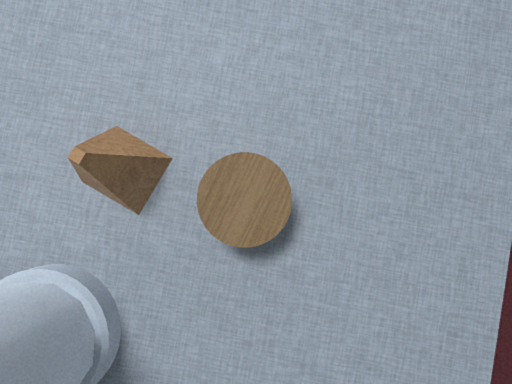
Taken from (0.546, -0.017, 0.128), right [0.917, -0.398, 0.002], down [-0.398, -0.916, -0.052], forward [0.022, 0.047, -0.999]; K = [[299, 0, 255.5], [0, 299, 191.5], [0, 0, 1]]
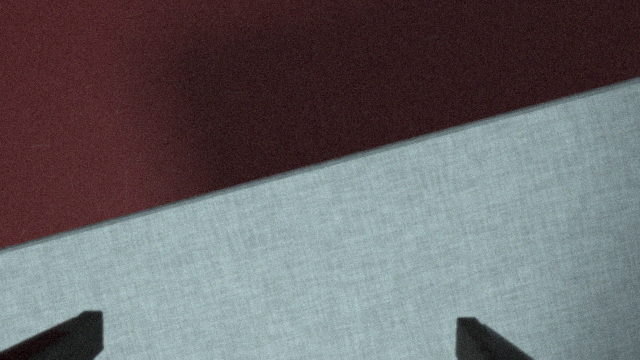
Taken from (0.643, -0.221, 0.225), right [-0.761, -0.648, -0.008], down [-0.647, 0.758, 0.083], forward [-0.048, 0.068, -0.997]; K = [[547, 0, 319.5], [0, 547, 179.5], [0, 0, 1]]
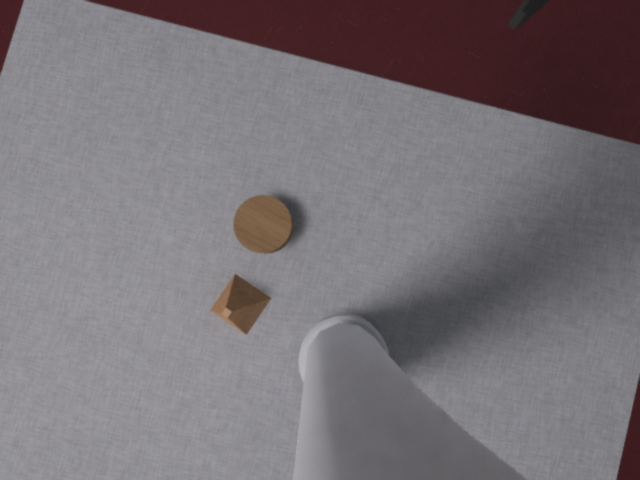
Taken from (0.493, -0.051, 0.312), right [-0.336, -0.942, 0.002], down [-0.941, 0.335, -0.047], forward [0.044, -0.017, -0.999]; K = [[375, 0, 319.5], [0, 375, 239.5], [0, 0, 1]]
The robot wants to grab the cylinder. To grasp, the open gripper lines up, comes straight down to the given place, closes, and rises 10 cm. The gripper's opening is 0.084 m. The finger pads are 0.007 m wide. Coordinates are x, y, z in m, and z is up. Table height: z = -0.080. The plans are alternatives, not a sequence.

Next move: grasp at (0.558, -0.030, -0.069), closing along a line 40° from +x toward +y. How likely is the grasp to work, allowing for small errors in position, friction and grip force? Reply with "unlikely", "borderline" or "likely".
unlikely

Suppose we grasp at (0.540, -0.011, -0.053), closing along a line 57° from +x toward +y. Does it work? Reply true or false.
true

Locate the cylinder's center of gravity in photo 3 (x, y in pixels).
(264, 225)

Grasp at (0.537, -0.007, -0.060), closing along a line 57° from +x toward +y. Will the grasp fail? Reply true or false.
false

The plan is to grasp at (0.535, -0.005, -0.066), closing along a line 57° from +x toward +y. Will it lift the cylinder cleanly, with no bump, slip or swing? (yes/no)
yes

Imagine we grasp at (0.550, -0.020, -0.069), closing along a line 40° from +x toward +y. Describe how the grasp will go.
It's held firmly, and lifts cleanly.

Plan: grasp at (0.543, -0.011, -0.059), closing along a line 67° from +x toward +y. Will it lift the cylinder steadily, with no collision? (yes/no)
yes
